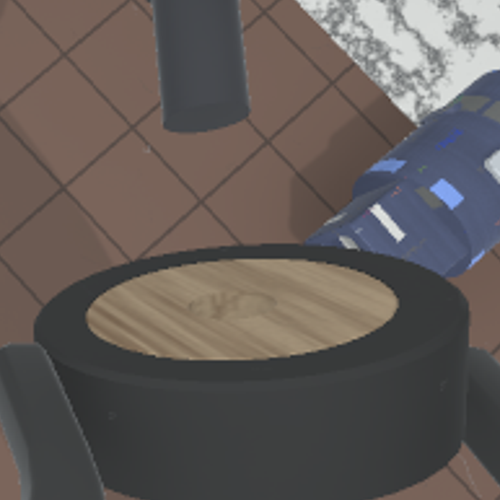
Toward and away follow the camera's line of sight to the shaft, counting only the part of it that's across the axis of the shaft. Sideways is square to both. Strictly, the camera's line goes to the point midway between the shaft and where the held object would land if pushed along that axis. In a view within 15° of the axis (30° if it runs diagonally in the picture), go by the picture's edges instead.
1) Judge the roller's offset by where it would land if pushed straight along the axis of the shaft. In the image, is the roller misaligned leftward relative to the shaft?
No
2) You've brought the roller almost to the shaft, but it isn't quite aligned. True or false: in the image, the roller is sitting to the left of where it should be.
False
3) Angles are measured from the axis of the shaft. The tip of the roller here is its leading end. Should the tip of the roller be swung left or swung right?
It should be swung left.
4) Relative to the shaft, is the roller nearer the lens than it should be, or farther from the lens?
Farther
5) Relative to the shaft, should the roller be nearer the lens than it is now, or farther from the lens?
Nearer
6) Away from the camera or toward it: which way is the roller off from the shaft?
away
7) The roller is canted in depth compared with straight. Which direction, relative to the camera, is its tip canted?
Toward the camera
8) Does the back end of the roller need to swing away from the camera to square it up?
No
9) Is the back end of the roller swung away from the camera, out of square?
Yes
